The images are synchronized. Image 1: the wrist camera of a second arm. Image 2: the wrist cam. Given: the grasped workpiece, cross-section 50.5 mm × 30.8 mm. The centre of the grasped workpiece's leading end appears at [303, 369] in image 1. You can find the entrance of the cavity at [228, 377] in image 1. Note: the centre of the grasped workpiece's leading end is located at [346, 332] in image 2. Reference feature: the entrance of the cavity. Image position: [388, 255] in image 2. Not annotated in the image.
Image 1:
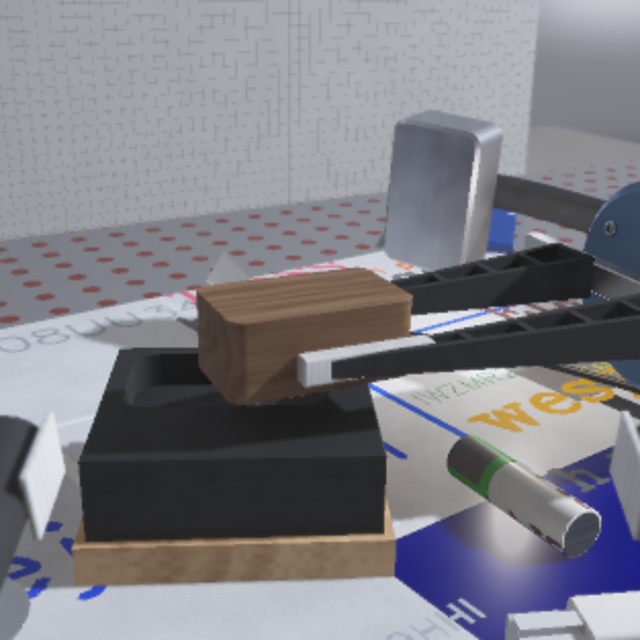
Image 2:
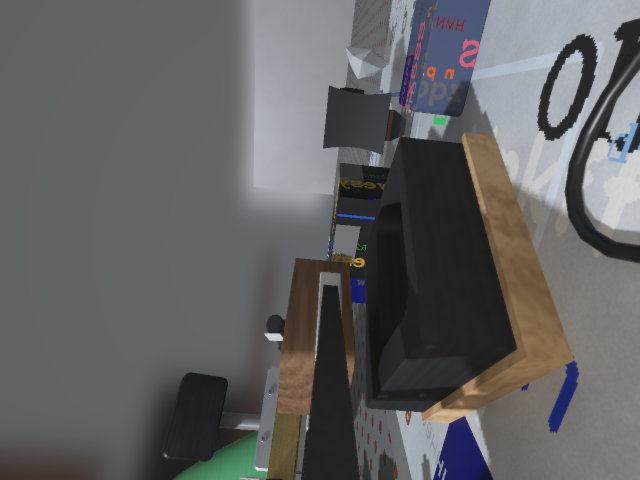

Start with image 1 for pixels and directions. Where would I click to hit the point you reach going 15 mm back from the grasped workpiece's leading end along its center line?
[303, 316]
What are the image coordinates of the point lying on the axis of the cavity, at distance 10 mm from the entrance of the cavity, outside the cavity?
[227, 346]
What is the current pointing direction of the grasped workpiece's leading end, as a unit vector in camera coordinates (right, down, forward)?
[-0.02, 0.94, 0.35]
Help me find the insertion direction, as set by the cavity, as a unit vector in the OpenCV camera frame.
[-0.02, 0.94, 0.35]
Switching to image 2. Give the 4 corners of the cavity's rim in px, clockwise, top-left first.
[396, 159], [410, 305], [380, 353], [375, 225]
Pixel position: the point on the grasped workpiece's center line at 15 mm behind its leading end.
[305, 329]
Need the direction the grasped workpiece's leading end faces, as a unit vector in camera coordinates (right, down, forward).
[0.99, 0.09, 0.05]
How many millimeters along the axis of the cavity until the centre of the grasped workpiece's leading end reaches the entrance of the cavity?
11.8 mm
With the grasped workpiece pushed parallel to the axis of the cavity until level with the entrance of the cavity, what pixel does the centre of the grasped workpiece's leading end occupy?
[378, 335]
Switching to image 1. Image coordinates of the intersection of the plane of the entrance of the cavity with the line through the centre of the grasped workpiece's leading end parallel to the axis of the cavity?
[303, 409]
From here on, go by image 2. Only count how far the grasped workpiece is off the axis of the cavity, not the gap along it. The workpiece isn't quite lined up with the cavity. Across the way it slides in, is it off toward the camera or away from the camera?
away
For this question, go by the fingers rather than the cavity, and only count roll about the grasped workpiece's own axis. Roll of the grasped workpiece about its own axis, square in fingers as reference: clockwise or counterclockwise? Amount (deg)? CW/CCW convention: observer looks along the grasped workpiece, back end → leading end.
1° counterclockwise
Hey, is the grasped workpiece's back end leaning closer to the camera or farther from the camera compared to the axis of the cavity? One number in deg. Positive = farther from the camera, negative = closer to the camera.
0
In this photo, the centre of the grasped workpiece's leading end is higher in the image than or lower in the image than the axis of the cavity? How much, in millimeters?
28.7 mm lower
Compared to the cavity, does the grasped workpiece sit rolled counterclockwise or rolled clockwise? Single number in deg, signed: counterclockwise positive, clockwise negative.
21
